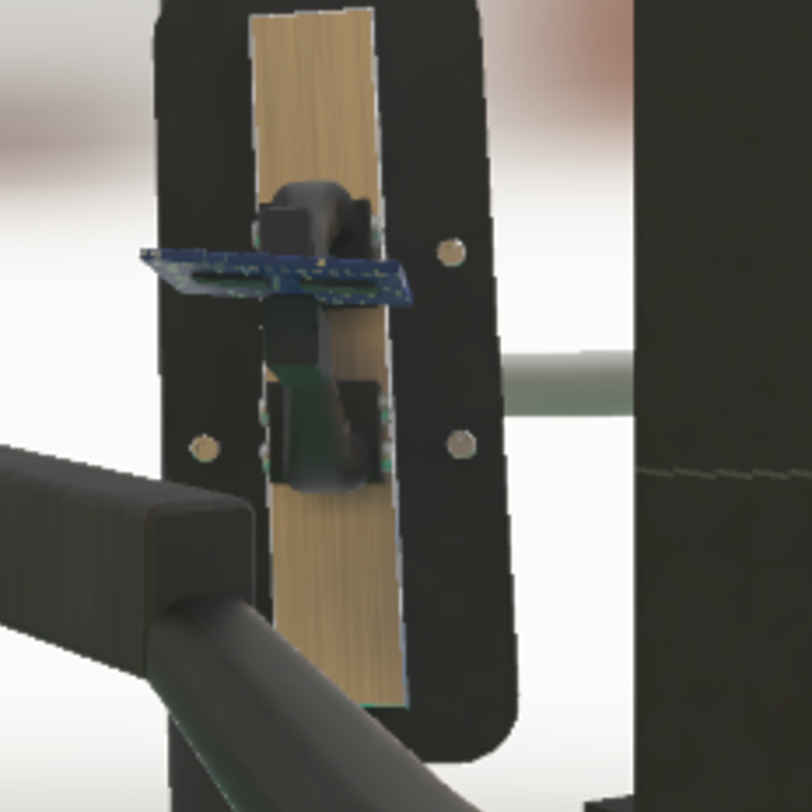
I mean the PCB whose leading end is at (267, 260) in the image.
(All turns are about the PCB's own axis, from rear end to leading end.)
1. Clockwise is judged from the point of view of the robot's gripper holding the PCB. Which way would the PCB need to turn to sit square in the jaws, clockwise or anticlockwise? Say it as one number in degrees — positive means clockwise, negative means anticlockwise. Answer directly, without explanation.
6

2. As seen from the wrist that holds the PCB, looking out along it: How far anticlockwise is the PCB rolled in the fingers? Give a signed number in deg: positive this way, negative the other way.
6

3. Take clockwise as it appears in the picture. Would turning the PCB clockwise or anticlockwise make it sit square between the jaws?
anticlockwise

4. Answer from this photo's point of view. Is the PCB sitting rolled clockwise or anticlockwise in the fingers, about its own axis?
clockwise
